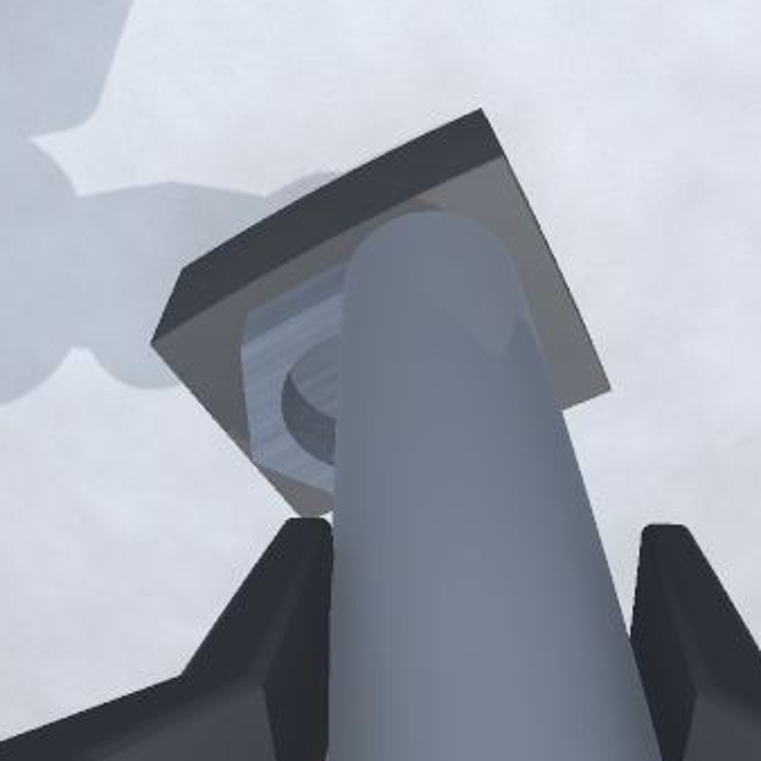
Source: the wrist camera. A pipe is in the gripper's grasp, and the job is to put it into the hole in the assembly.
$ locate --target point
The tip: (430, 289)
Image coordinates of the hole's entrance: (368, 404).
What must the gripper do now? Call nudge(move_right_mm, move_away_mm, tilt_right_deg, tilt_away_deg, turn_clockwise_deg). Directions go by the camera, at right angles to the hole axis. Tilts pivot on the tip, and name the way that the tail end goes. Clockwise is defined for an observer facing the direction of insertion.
nudge(-13.0, 26.2, 0, 0, 0)
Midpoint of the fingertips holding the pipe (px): (485, 612)
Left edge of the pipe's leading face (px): (344, 295)
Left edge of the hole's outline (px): (281, 411)
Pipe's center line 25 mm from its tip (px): (440, 361)
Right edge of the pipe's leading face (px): (516, 286)
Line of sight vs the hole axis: 35°
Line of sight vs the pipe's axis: 27°
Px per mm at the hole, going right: 5.0
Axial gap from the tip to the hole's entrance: 1.9 mm
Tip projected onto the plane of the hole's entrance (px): (430, 285)
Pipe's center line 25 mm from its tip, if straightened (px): (440, 361)
